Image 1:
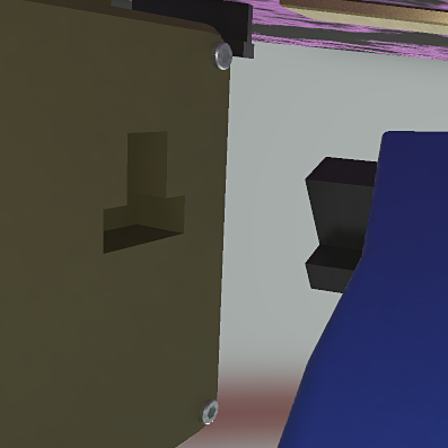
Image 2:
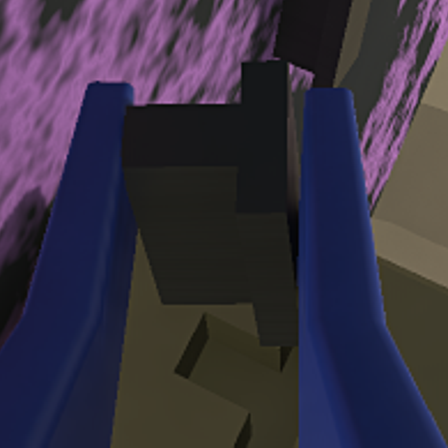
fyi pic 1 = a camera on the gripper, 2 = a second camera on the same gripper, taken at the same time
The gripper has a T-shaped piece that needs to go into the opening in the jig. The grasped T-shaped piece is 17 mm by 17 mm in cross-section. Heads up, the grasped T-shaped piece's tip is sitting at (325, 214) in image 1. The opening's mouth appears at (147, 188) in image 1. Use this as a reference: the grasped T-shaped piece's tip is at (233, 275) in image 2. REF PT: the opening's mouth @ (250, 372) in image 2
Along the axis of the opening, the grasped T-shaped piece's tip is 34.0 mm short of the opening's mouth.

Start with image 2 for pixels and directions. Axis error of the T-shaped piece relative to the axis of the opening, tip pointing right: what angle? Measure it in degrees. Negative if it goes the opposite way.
2

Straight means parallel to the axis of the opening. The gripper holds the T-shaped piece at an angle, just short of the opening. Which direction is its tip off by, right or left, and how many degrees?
Right, 2 degrees

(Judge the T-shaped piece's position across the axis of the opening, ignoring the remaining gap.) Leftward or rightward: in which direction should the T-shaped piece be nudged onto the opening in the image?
Rightward

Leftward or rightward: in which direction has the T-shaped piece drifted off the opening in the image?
Leftward

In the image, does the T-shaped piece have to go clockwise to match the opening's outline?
Yes.

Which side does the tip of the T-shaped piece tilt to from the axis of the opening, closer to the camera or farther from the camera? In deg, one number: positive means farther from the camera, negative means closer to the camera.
-1

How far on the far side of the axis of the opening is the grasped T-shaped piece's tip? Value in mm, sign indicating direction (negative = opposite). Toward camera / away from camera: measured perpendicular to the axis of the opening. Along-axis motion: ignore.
0.5

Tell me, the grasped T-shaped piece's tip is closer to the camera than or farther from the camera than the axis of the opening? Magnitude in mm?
Farther, 0.5 mm
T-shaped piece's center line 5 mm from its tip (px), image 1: (354, 217)
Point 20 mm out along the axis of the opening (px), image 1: (248, 206)
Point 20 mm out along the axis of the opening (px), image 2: (245, 320)
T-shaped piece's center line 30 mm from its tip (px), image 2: (209, 159)
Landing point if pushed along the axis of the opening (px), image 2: (243, 369)
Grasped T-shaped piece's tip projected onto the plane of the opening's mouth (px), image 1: (147, 182)

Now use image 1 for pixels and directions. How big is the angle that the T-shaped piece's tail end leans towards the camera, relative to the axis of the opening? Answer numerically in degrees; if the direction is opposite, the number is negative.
1
